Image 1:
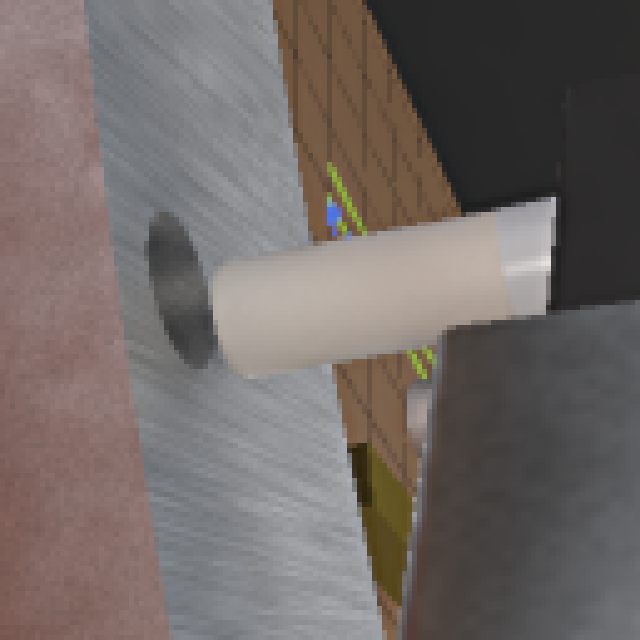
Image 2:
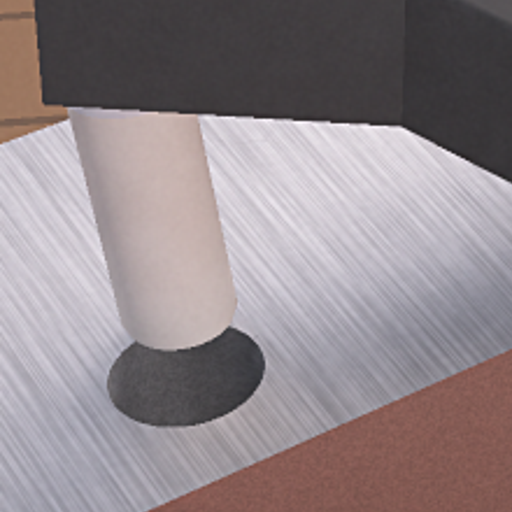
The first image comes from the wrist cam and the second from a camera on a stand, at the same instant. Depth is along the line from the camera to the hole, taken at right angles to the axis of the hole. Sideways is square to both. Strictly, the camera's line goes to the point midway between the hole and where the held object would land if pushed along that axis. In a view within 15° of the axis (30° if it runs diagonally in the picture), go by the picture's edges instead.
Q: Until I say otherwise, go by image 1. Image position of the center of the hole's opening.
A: (181, 290)
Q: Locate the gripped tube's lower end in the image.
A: (228, 321)
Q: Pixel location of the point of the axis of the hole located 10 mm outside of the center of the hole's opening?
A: (310, 258)
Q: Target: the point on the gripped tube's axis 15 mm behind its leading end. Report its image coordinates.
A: (426, 285)
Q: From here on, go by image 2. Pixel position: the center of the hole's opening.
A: (186, 373)
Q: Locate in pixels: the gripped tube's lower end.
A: (181, 318)
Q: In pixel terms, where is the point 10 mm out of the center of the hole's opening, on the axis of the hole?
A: (162, 276)
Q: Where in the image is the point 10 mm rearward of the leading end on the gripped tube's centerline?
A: (156, 212)
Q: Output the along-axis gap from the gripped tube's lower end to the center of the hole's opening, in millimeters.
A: 1.7
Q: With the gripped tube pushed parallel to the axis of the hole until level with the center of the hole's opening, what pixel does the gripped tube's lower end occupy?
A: (185, 334)
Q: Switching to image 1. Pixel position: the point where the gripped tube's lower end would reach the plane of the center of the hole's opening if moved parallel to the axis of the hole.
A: (207, 326)
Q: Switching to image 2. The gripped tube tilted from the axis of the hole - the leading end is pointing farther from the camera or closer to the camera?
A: Closer
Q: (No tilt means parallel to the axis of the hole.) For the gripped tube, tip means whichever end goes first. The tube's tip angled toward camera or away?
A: toward
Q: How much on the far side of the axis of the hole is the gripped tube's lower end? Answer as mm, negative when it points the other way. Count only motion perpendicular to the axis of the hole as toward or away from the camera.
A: 4.5
